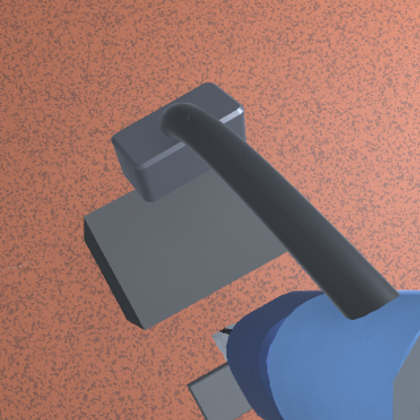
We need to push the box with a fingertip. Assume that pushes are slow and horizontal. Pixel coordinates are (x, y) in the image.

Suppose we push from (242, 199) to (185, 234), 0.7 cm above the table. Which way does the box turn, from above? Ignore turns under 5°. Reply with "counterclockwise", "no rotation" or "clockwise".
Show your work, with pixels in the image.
In the image, it goes mostly left.
The center of mass is at (169, 243). Projected to the push's height, it's at (159, 250).
The push's line passes through the center of mass.
Pushing left, through the center of mass, slides it with almost no turn.
Answer: no rotation
